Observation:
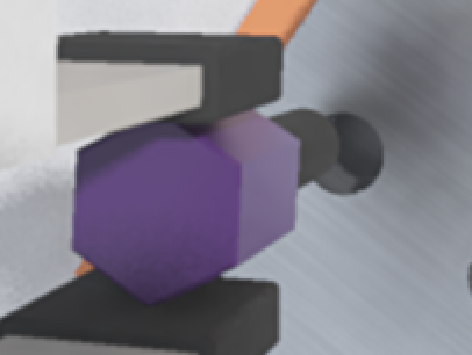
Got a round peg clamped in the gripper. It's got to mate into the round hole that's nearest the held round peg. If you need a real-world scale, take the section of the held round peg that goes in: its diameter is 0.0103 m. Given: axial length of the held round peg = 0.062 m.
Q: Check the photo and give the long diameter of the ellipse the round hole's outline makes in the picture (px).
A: 84
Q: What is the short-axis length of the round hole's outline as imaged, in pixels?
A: 80
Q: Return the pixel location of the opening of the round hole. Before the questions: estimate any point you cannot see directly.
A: [342, 154]
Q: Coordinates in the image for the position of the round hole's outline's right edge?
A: [384, 155]
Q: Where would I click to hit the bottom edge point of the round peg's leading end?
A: [304, 175]
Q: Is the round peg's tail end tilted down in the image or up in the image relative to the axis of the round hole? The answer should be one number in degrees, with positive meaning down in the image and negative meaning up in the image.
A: -1
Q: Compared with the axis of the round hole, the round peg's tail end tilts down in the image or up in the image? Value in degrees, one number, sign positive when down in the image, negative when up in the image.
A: -1
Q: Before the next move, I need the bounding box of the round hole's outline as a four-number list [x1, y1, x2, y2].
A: [302, 112, 384, 195]
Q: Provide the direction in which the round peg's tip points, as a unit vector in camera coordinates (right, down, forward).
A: [0.27, 0.01, 0.96]
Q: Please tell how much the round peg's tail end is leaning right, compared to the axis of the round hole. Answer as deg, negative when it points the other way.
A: 1
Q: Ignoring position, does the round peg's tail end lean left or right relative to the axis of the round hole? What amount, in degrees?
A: 1° right
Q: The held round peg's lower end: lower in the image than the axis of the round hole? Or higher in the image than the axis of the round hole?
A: Higher
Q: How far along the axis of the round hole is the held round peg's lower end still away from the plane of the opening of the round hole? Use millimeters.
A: Can't tell exactly when looking along the axis: roughly 0 to 18 mm. A look from the side would settle it.
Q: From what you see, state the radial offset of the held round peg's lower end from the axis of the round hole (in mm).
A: 4
